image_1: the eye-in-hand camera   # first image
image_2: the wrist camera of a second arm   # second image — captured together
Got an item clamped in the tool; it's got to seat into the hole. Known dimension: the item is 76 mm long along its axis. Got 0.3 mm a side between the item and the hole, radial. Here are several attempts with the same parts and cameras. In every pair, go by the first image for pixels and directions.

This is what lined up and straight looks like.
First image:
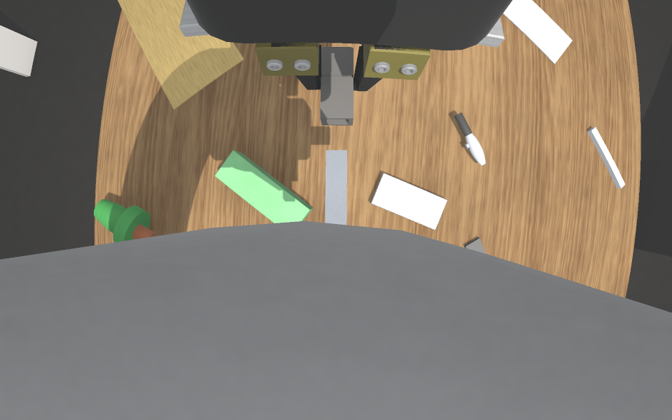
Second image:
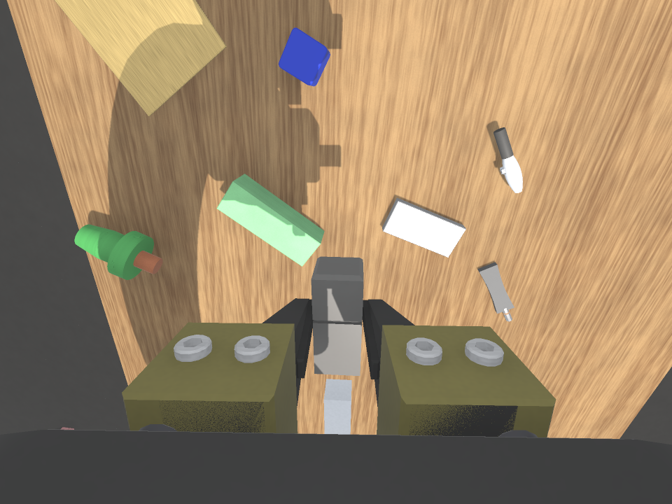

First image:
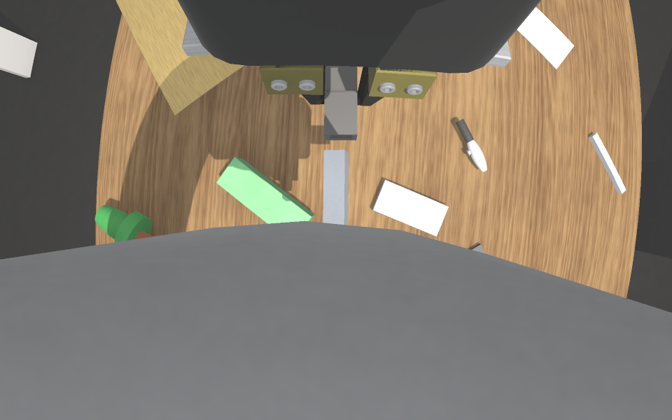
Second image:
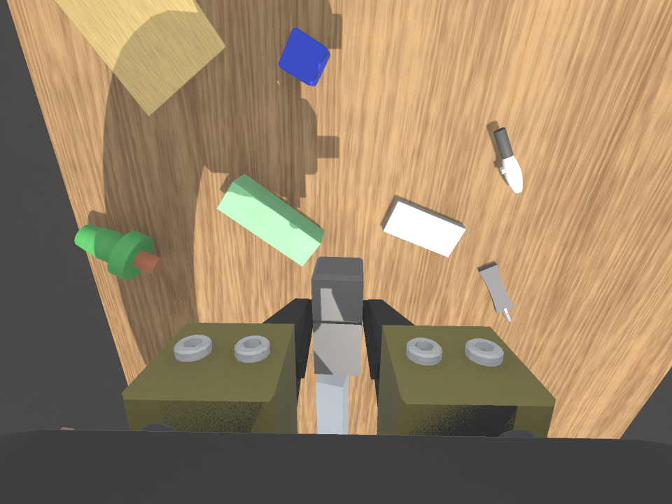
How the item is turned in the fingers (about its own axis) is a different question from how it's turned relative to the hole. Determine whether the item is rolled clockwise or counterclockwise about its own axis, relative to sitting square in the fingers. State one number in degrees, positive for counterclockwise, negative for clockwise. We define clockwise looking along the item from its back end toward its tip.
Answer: 11
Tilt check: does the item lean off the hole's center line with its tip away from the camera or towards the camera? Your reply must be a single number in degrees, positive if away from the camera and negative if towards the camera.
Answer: 0
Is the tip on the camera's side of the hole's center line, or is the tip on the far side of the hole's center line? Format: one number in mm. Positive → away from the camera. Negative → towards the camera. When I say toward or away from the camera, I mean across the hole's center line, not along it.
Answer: -0.3
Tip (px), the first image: x=336, y=151
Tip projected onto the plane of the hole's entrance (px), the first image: x=336, y=137
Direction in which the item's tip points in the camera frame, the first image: [0.01, -1.00, 0.00]
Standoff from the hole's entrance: 5.7 mm

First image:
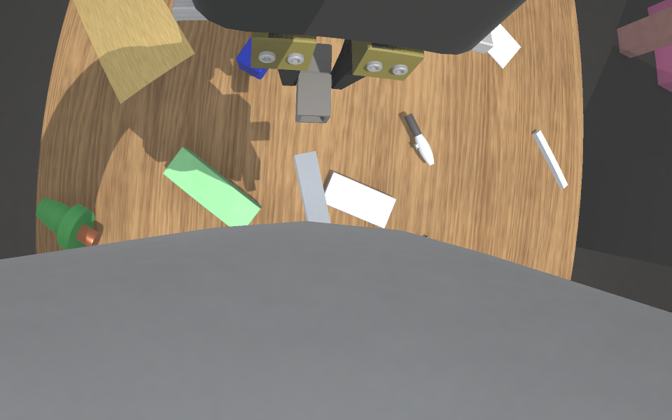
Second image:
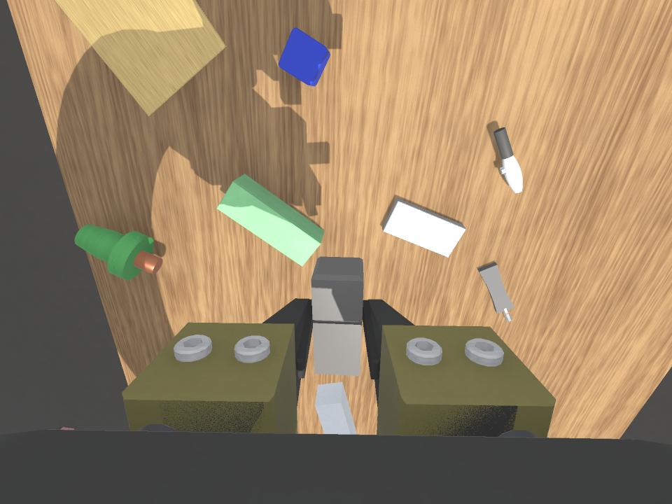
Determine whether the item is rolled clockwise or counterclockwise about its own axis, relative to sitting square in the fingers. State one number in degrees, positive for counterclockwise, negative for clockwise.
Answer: -11
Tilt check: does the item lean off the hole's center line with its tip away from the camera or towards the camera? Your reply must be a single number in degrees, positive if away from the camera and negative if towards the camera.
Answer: -2
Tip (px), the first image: x=304, y=154
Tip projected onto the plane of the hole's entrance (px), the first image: x=305, y=119
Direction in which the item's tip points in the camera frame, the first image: [-0.20, -0.98, -0.05]
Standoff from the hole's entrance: 14.0 mm

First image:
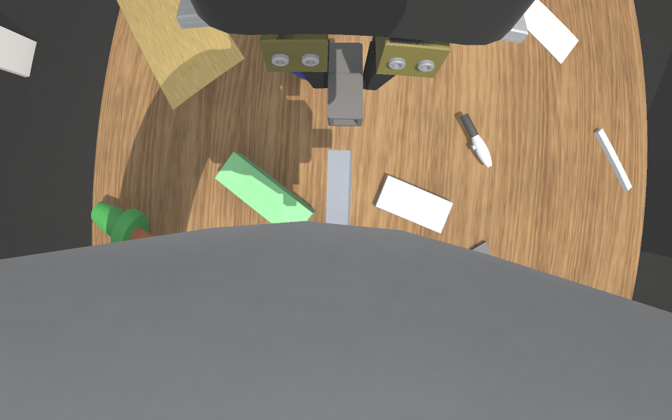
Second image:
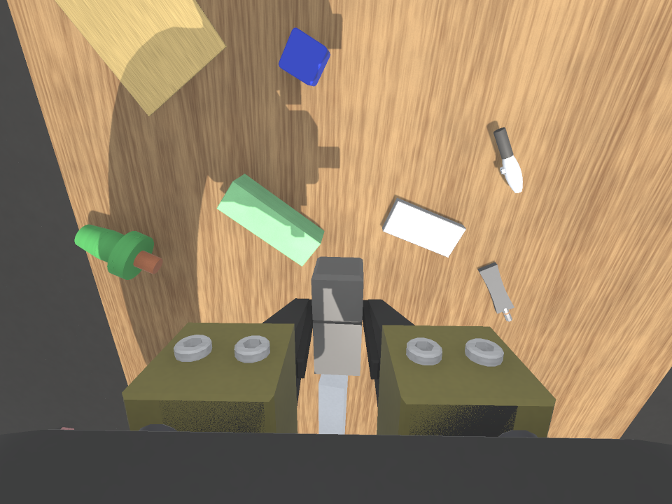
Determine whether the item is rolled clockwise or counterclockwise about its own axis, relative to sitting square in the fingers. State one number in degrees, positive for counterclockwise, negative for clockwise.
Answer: 7
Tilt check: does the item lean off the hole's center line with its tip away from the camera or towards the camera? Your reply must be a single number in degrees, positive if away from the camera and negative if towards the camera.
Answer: -5
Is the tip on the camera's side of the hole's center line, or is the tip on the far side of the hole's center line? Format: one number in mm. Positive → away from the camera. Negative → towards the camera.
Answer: 3.6
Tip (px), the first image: x=340, y=150
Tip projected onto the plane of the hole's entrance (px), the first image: x=340, y=124
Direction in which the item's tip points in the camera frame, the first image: [0.03, -1.00, -0.09]
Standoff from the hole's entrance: 10.1 mm

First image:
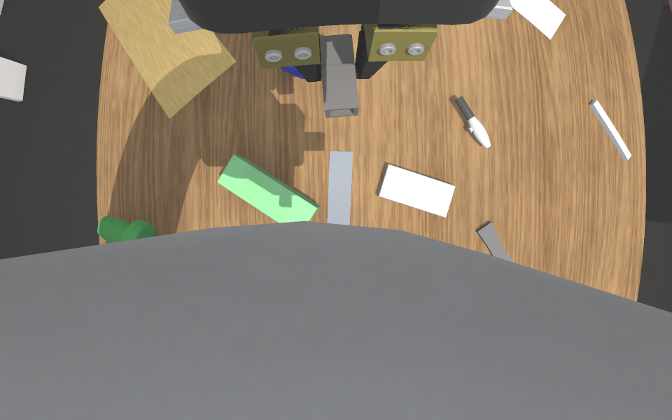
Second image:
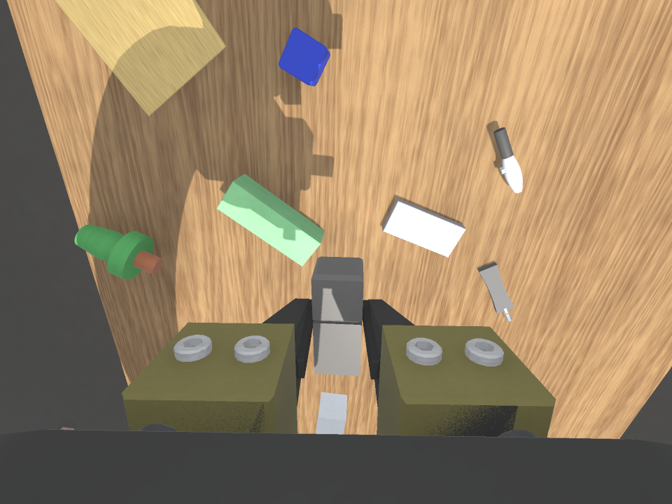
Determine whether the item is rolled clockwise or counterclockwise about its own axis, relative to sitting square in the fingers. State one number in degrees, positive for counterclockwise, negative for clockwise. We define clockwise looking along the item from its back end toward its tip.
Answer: 0
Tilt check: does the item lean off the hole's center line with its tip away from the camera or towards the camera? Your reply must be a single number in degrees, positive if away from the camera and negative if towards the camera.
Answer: -10
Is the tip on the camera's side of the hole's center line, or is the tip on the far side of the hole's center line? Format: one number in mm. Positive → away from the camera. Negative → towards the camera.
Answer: -3.3
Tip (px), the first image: x=341, y=151
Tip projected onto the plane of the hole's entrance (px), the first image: x=338, y=111
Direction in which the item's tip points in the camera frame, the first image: [0.04, -0.98, -0.18]
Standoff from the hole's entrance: 15.1 mm
